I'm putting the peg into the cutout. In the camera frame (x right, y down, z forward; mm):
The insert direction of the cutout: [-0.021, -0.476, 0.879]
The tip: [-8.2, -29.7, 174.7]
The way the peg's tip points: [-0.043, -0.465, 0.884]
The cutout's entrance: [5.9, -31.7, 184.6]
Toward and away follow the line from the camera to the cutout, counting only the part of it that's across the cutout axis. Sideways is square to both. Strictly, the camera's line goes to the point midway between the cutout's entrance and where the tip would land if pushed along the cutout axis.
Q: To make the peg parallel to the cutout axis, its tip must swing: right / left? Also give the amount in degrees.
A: Right, 1°
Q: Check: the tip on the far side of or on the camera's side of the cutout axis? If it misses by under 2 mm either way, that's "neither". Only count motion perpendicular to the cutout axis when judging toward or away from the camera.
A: Camera's side
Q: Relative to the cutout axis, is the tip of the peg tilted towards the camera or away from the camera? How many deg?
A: Away, 1°
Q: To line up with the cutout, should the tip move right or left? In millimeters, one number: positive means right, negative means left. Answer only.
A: 14.2
